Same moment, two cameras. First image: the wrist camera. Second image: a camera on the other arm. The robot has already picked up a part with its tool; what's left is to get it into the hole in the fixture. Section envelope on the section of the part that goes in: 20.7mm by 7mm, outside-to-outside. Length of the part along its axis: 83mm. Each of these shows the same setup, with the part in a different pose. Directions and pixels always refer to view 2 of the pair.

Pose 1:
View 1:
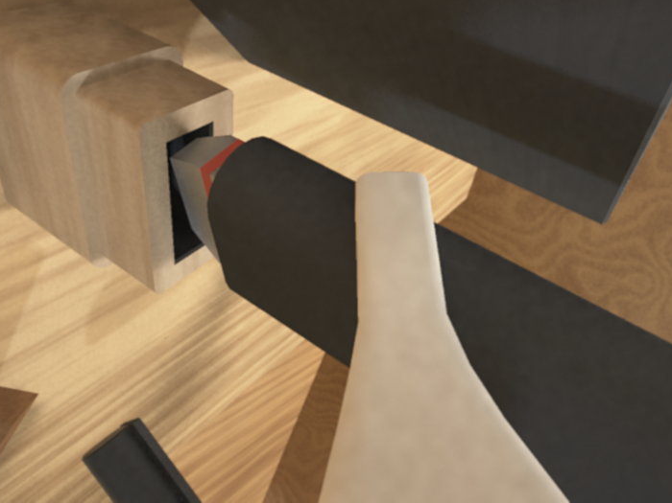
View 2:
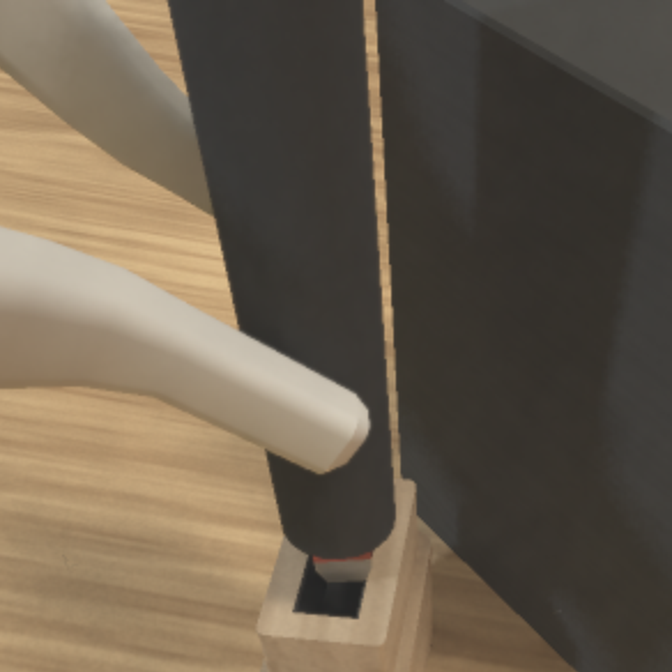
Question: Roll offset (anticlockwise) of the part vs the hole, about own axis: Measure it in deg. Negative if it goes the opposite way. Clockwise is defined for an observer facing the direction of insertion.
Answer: 13

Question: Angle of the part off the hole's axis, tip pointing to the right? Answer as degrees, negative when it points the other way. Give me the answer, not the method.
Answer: 0

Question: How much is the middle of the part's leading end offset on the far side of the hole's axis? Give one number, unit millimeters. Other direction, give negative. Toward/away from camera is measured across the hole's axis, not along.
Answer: 1.8
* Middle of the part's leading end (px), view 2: [345, 540]
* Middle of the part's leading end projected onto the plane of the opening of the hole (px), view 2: [345, 541]

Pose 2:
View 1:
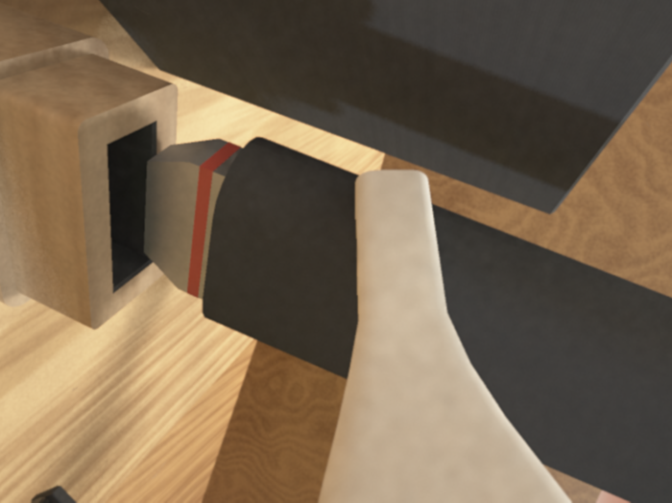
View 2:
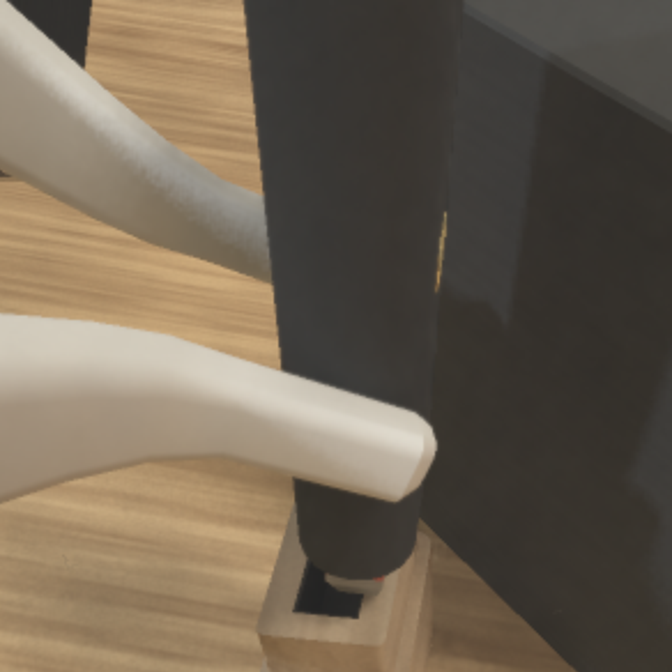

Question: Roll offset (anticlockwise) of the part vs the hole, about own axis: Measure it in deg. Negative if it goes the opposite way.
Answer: 2

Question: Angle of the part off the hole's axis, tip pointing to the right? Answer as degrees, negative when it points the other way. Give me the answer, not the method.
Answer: -4

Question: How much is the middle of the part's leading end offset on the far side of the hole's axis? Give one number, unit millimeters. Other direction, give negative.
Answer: -0.7
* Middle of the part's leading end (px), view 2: [365, 549]
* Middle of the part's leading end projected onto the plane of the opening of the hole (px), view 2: [366, 553]
